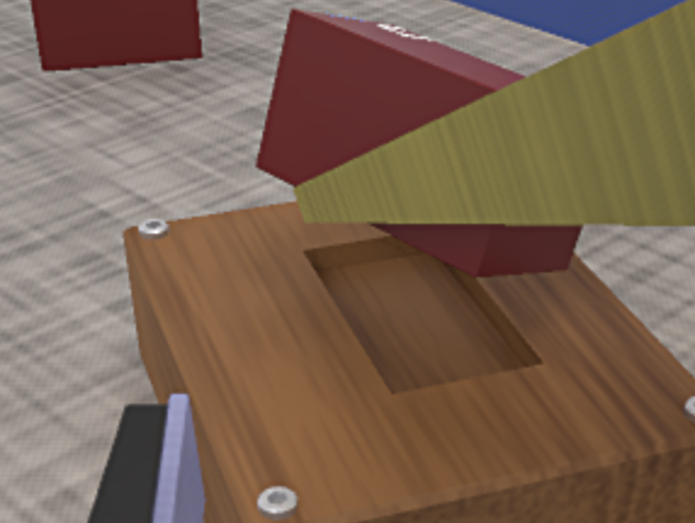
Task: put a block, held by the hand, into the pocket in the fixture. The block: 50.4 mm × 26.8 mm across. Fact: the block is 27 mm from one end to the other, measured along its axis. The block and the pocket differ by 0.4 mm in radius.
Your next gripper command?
Tilt the block's rear end 15° left and 14° toward the camera, pivoting on its lower end. Twist it 27° clockwise, as seen from its rear end. Move the block 0.1 cm right and 0.1 cm away from the camera. Then push it straight in.
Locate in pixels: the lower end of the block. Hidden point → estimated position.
(409, 218)
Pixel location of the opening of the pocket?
(415, 303)
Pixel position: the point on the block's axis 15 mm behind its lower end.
(433, 132)
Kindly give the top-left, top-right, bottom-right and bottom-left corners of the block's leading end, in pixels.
(254, 167), (354, 170), (567, 271), (475, 278)
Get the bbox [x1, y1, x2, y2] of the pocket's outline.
[301, 228, 544, 394]
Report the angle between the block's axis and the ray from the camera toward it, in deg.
77
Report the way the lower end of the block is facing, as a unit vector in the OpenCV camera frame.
[-0.26, 0.86, 0.44]
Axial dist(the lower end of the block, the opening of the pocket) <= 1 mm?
no
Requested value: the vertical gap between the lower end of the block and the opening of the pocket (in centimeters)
1.7
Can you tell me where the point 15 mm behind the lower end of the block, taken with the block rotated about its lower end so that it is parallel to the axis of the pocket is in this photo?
(410, 135)
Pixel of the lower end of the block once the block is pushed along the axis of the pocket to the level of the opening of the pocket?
(407, 306)
